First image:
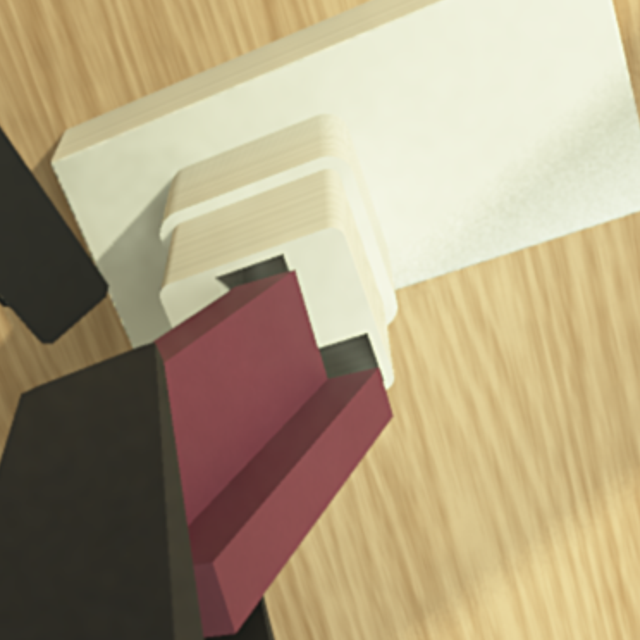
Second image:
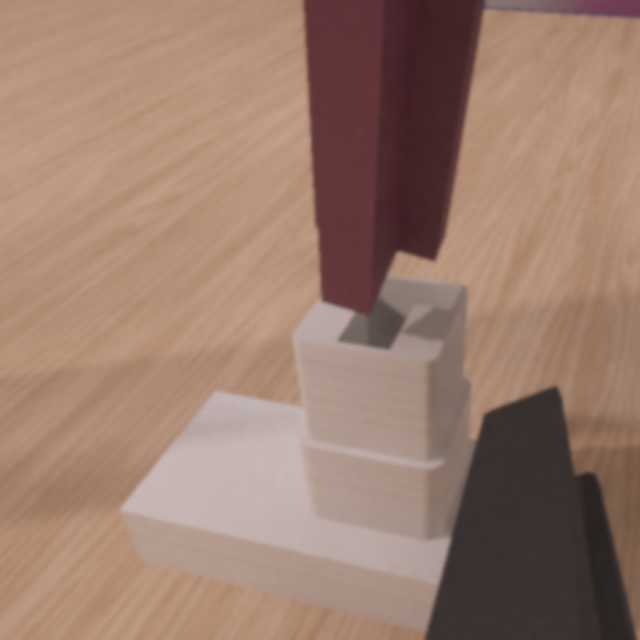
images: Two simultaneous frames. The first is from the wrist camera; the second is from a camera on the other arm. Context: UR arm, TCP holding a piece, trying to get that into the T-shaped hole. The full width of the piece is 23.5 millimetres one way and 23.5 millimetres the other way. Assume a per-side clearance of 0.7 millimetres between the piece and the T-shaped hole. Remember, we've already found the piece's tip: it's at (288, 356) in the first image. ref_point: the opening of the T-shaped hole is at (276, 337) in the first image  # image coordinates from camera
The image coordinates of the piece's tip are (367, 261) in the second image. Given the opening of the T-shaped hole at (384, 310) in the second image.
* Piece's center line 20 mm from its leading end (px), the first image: (246, 394)
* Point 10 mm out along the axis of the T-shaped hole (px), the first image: (275, 368)
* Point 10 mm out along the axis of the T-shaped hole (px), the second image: (381, 263)
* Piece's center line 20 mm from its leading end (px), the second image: (370, 171)
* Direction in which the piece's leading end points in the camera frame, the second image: [-0.09, 0.47, 0.88]
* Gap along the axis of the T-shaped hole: 10.7 mm
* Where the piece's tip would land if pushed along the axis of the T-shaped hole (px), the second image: (370, 312)
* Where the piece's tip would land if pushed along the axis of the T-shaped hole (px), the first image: (288, 323)

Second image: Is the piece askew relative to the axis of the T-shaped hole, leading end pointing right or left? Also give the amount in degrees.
4 degrees left

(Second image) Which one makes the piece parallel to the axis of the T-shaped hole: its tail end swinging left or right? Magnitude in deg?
4 degrees left

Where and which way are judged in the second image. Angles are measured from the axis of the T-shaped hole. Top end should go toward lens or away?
away

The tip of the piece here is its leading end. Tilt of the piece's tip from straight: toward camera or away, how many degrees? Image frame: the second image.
Away, 19°

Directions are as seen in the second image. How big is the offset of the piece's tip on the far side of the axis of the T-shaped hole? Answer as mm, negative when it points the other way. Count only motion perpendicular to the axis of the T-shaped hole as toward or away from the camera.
-0.6

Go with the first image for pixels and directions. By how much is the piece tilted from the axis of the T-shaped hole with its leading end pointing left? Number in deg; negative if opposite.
-15

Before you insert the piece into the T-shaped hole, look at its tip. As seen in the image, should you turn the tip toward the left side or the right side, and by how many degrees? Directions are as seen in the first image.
The left side, 15 degrees
